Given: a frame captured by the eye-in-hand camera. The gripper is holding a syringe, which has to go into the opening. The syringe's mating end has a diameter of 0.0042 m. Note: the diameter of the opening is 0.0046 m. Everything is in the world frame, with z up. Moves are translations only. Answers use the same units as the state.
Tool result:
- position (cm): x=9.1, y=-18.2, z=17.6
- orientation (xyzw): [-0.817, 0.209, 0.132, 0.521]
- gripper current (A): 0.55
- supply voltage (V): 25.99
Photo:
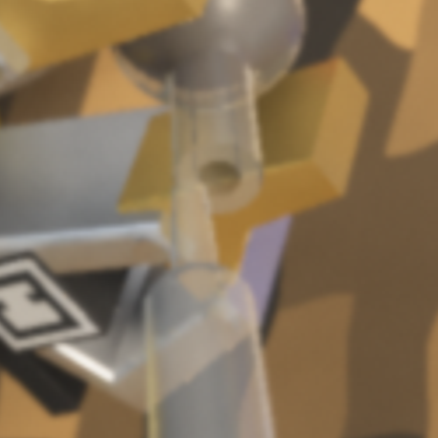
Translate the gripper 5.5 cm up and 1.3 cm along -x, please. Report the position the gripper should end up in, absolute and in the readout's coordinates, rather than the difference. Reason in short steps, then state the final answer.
Now at x=9.1, y=-18.2, z=17.6
Move by x=-1.3, y=0.0, z=5.5
x: 9.1 - 1.3 = 7.8
y: -18.2 + 0.0 = -18.2
z: 17.6 + 5.5 = 23.1
Answer: x=7.8, y=-18.2, z=23.1
